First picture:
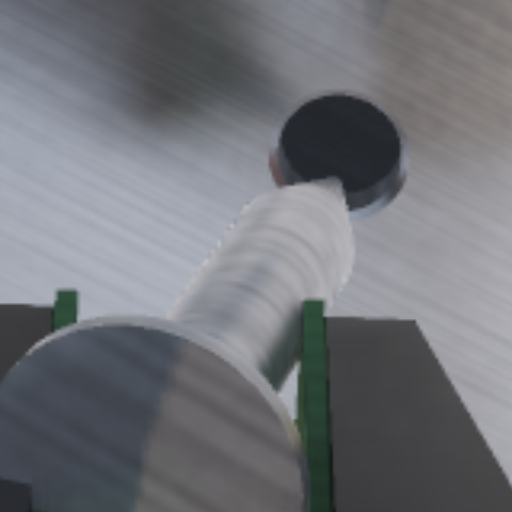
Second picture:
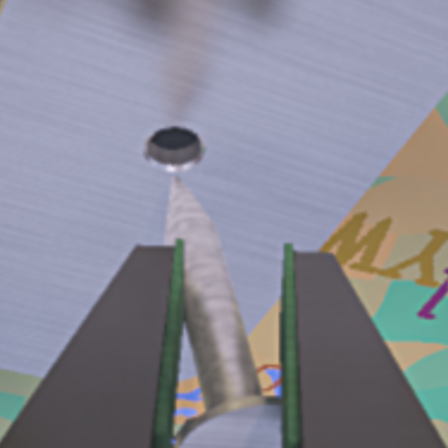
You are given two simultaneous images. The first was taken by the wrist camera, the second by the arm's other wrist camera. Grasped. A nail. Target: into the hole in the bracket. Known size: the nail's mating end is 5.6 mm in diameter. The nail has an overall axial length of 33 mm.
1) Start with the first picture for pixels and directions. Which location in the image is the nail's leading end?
[333, 185]
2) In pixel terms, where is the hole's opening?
[338, 156]
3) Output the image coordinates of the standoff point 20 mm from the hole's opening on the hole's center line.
[314, 317]
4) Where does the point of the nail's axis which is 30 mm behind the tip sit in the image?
[162, 445]
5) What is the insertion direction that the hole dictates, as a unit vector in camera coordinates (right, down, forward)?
[0.12, -0.32, 0.94]
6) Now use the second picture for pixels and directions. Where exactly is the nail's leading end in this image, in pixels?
[175, 178]
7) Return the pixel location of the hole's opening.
[174, 149]
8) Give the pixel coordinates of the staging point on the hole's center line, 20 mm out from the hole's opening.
[179, 290]
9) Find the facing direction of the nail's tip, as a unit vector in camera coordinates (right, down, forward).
[-0.22, -0.70, 0.68]
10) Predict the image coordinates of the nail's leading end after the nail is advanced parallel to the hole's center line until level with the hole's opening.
[174, 150]
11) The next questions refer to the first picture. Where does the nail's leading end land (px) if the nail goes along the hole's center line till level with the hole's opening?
[338, 154]
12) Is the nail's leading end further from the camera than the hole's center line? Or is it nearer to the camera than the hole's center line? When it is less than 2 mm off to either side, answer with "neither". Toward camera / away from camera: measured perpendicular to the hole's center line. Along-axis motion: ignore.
neither
